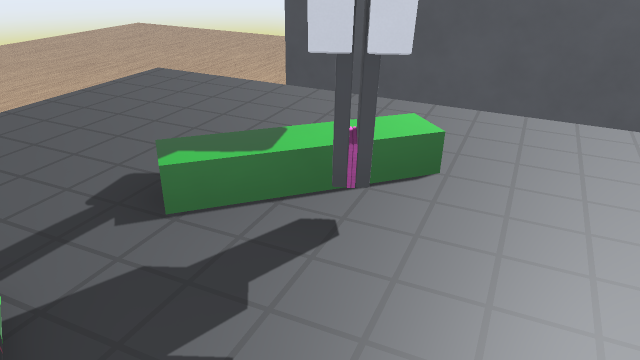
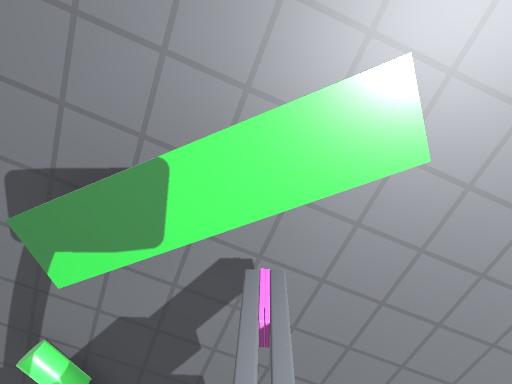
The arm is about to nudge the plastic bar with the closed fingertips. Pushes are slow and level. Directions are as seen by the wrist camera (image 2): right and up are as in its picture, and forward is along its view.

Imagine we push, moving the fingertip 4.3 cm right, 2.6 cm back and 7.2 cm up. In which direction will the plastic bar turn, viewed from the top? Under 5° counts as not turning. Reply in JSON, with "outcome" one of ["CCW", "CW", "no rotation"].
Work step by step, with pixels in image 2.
The push goes from [264, 281] to [393, 98].
In image 2, it goes mostly up.
The center of mass is at [209, 182]. Projected to the push's height, it's at [204, 188].
The push's line passes right of the center of mass.
Pushing up, right of the center of mass, turns it counterclockwise.
Answer: {"outcome": "CCW"}

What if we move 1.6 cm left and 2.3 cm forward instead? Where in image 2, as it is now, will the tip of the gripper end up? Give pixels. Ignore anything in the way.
[233, 265]
